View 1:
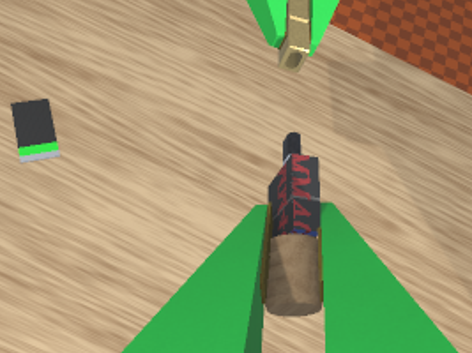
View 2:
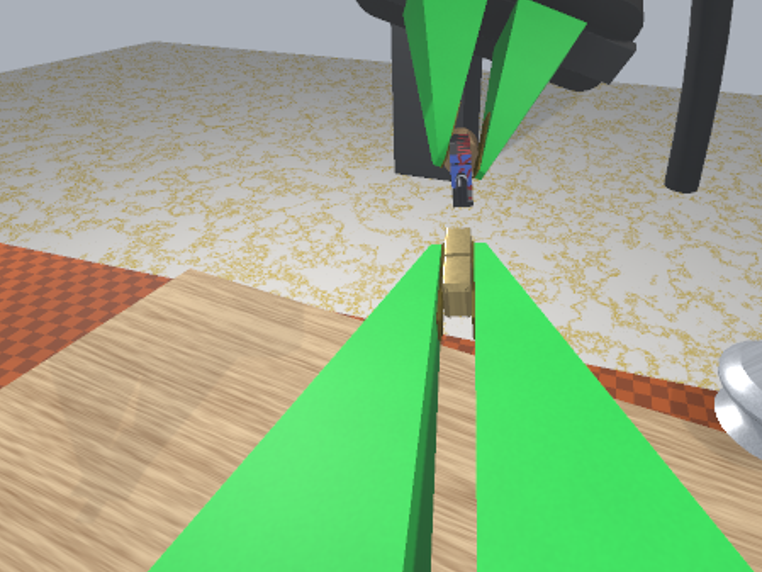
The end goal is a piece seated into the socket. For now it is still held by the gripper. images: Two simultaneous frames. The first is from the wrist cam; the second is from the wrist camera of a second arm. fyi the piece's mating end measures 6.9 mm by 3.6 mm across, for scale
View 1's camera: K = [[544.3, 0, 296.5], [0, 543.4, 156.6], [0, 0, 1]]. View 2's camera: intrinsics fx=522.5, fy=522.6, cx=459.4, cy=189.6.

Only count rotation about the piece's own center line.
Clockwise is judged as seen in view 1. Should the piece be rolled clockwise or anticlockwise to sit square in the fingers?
anticlockwise
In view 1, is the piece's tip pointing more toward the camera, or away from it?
away
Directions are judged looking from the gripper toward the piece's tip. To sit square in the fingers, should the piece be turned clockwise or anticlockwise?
anticlockwise
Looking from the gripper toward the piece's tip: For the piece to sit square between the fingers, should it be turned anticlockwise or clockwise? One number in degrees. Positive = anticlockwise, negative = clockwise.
23
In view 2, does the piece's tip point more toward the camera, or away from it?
toward
